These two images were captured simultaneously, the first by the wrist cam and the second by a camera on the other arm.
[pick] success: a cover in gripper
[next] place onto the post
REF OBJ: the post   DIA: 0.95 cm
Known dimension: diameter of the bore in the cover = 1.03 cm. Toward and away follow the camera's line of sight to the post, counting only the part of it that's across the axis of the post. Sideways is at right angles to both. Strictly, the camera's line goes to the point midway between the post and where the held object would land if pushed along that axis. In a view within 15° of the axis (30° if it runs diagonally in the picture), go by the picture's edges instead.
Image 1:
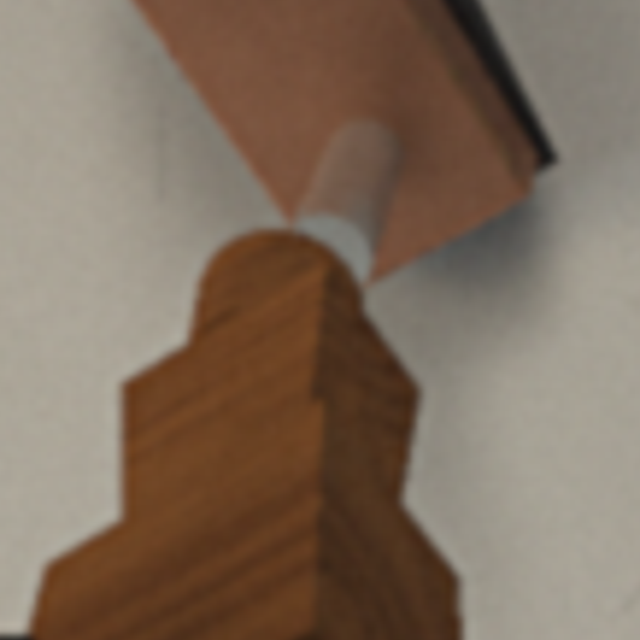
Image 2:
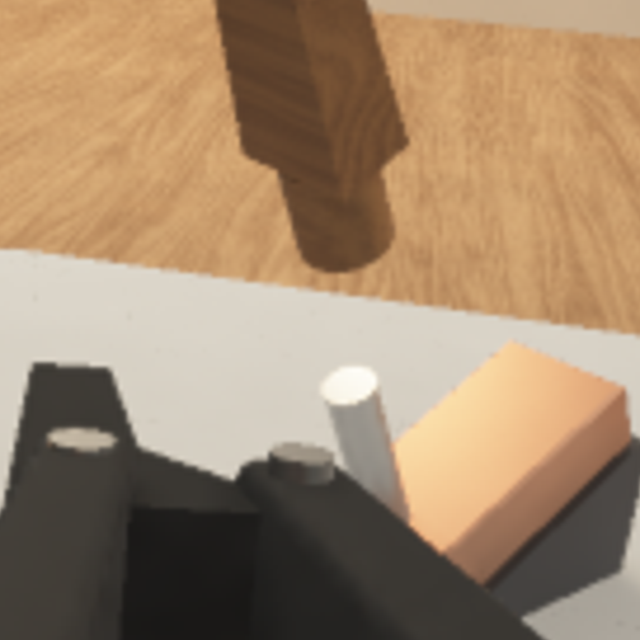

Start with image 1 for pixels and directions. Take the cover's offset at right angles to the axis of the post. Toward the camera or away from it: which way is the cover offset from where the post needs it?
Toward

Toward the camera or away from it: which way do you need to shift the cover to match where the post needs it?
Away

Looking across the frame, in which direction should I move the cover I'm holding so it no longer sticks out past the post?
To the right.

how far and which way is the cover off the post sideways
2 mm left

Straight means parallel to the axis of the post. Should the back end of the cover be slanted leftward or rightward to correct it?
It should be slanted leftward.

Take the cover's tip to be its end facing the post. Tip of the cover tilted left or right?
Left
